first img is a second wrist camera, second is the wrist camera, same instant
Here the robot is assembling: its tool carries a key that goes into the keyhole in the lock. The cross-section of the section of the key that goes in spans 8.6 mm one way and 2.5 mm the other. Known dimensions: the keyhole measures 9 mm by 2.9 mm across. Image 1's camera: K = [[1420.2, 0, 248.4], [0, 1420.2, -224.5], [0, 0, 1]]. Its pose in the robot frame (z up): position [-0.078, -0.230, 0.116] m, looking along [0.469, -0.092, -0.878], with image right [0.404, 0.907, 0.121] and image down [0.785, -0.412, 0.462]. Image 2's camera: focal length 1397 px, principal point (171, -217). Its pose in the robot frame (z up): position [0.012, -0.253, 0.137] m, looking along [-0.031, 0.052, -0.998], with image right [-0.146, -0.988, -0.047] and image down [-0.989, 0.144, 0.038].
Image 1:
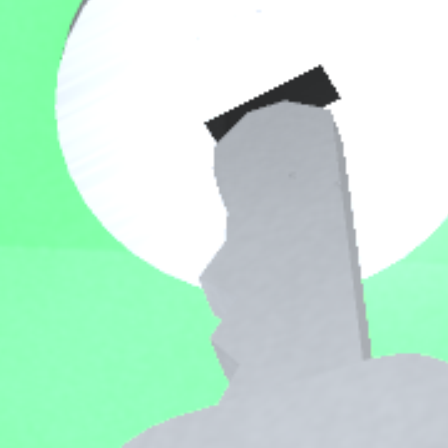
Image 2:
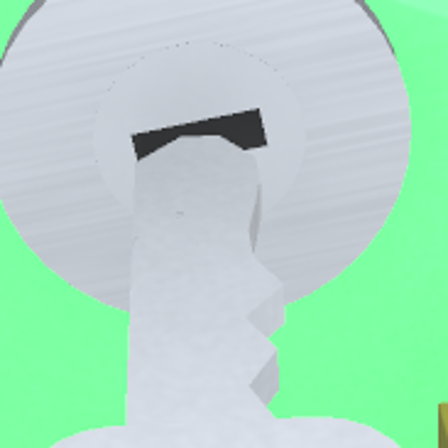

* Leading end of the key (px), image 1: (272, 122)
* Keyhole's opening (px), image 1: (272, 110)
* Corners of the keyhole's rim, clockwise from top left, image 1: (203, 122), (321, 63), (341, 98), (224, 156)
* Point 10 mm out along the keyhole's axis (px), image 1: (276, 192)
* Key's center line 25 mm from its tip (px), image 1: (284, 379)
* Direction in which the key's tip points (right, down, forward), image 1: [-0.01, -0.27, 0.96]
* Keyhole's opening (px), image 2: (199, 139)
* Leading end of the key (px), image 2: (200, 152)
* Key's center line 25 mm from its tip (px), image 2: (213, 413)
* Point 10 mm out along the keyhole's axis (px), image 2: (203, 223)
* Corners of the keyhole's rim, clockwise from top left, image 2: (130, 134), (259, 107), (267, 145), (140, 171)
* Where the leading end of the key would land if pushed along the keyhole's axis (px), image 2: (199, 140)
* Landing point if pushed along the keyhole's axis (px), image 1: (272, 110)
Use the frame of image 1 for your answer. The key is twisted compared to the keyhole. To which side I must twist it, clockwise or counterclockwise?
Counterclockwise
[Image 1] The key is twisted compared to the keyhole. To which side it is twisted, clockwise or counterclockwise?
Clockwise
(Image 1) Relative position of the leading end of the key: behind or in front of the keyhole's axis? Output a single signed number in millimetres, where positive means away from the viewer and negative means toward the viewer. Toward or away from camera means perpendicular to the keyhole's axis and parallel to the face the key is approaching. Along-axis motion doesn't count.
0
